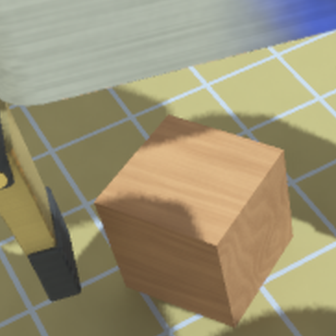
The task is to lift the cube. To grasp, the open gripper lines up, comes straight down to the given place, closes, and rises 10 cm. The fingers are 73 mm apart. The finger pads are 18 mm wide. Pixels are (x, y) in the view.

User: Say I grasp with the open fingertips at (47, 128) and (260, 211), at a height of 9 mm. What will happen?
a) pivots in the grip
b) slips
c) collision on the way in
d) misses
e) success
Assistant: c
